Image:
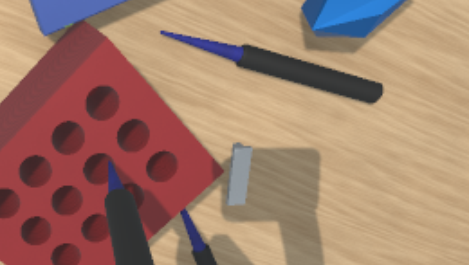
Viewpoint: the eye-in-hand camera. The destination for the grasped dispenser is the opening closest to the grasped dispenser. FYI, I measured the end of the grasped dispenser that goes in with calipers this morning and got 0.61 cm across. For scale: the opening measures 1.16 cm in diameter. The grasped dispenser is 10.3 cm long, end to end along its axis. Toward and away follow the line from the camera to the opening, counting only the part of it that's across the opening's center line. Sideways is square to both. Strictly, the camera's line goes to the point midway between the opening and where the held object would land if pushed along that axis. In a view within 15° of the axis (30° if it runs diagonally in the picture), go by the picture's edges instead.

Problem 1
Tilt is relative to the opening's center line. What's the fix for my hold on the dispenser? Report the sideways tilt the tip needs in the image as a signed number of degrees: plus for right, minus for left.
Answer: -6°
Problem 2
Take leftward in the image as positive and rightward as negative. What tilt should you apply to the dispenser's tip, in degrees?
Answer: 6°
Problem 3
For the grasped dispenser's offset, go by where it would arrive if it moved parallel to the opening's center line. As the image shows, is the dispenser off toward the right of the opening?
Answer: Yes
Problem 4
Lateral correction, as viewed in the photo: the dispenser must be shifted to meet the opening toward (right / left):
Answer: Left
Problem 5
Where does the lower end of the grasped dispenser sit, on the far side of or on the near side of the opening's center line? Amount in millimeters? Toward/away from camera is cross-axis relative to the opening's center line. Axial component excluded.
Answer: Near side, 1.2 mm
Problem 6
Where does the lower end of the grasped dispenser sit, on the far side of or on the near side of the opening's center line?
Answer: Near side
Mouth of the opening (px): (99, 169)
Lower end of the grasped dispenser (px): (109, 162)
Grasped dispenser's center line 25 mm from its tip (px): (116, 188)
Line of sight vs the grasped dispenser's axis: 19 deg
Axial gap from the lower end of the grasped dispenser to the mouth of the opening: 3.0 mm
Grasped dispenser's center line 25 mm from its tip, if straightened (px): (125, 187)
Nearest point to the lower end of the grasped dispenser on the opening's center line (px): (101, 172)
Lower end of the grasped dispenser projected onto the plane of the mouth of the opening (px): (107, 159)
